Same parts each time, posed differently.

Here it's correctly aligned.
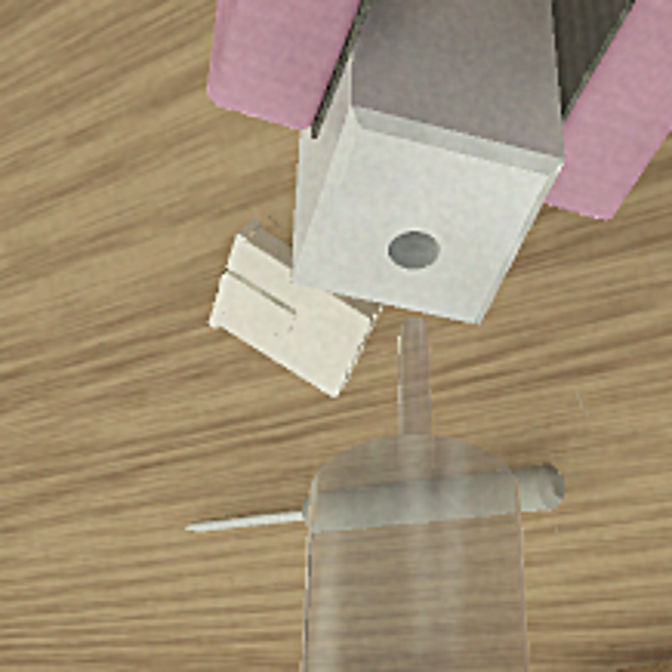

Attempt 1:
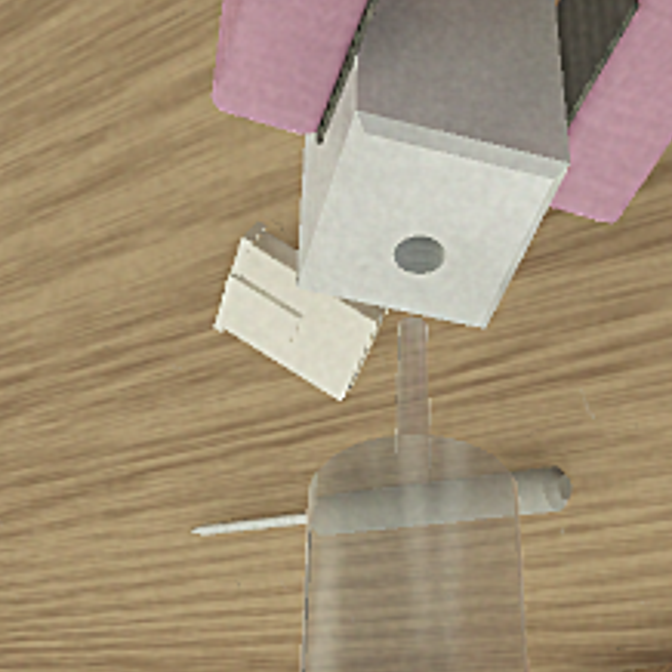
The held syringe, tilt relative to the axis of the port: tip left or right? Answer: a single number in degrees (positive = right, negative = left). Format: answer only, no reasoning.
0
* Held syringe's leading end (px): (412,326)
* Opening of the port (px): (419,255)
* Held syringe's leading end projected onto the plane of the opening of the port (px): (412,253)

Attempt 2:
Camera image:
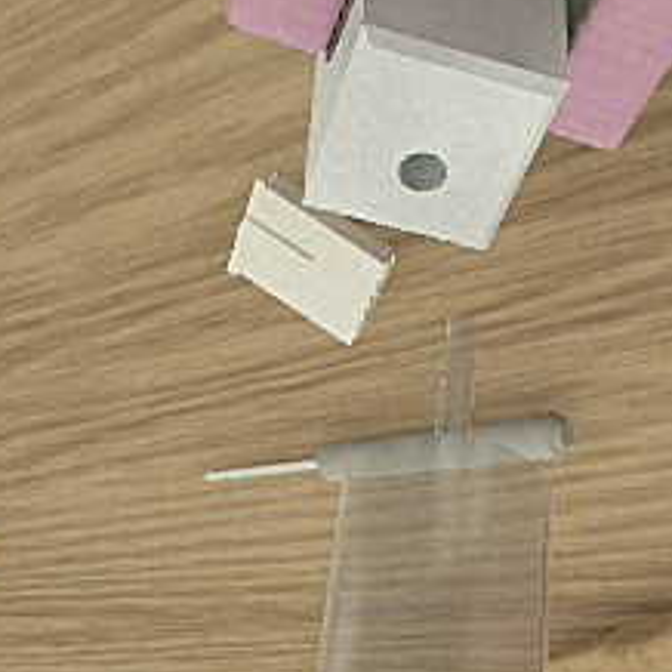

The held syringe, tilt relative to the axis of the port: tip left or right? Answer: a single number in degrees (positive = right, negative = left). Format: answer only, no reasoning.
3
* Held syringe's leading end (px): (462,320)
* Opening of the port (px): (422,172)
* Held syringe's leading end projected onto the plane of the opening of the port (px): (464,172)

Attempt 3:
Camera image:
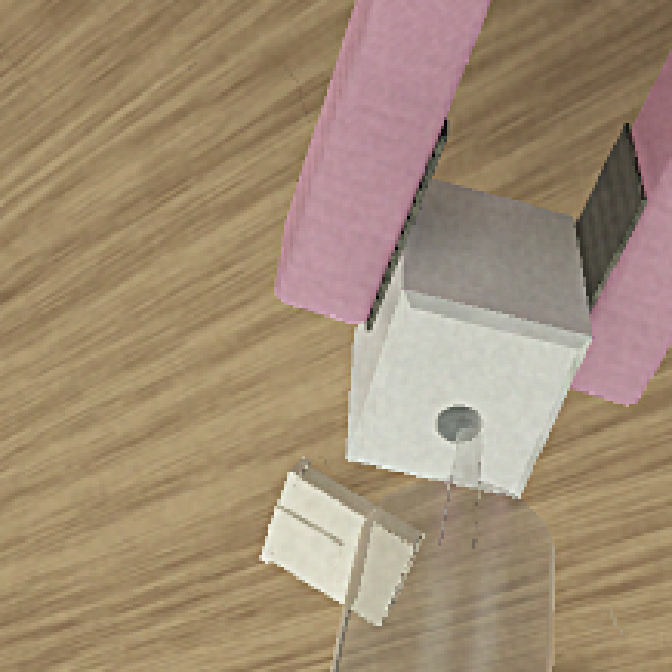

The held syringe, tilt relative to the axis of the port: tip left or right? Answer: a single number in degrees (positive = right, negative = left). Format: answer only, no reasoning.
5
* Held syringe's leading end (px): (470,438)
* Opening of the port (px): (458,424)
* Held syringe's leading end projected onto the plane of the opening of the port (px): (468,393)
